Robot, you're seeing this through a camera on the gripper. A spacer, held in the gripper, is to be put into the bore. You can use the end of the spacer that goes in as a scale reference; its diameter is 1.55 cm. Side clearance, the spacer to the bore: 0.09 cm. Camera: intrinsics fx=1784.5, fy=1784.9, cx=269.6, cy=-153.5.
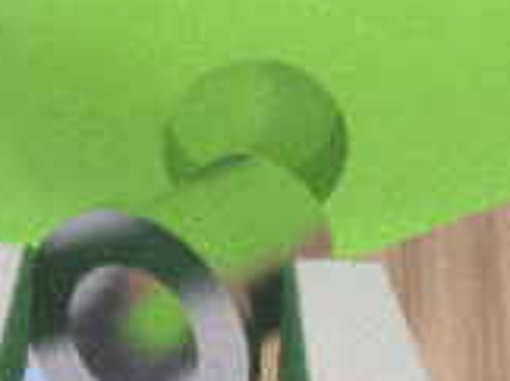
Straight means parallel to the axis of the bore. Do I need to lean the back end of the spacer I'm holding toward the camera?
No.
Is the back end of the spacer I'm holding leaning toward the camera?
Yes.
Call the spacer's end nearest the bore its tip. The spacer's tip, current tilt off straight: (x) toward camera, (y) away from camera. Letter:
y
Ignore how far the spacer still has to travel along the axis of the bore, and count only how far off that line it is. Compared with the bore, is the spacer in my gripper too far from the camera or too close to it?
It's too far from the camera.
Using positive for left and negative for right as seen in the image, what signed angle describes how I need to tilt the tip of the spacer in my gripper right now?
30°
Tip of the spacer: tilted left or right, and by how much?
Right by 30°
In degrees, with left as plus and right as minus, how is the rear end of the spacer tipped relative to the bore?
+30°
